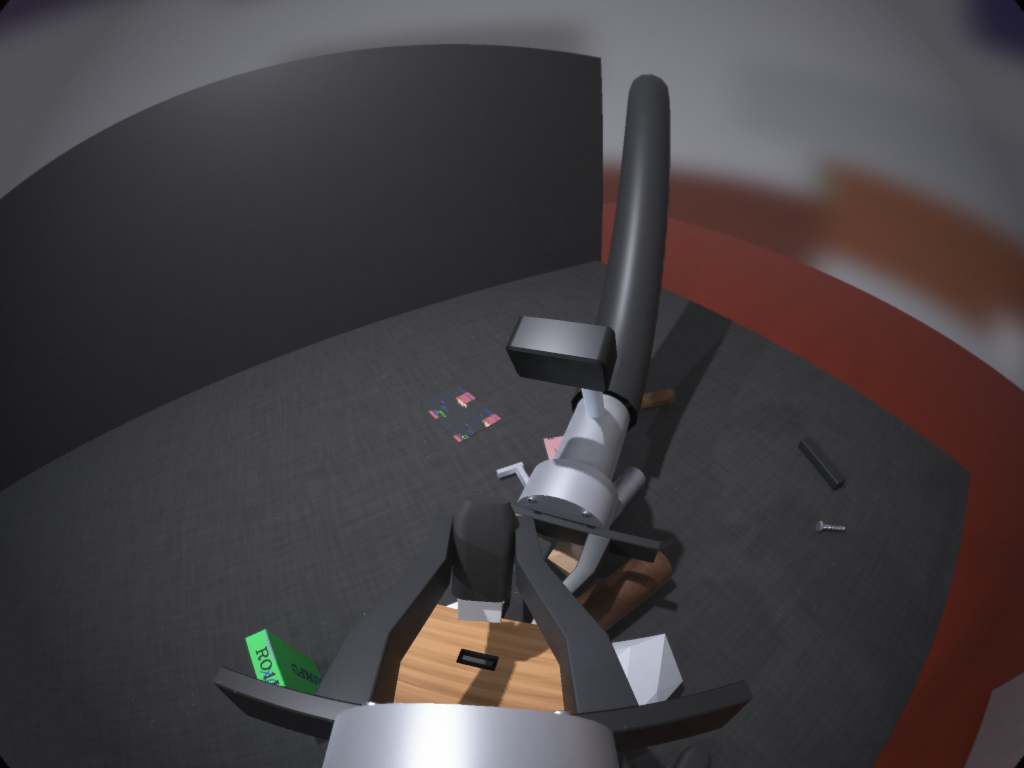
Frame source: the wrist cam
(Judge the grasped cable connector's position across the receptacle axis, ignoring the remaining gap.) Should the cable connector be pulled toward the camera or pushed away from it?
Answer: pulled

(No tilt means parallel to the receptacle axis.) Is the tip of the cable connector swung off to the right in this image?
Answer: No.

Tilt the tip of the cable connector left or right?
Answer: Right

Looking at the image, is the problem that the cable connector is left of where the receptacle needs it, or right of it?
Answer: It's right of it.

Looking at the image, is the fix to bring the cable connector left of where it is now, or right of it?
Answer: The fix is to bring it left.

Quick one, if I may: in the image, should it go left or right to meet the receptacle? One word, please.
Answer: left

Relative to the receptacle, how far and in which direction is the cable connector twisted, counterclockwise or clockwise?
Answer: It's twisted 14° counterclockwise.

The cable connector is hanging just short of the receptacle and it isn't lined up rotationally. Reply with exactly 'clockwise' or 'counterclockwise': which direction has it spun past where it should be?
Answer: counterclockwise

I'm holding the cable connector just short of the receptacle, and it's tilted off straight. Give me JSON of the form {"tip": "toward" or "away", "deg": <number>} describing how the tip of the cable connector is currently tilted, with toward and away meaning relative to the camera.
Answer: {"tip": "toward", "deg": 19}

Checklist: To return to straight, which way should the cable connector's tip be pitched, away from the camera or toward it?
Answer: The tip should be pitched 19° away from the camera.

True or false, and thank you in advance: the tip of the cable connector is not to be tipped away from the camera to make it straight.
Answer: False
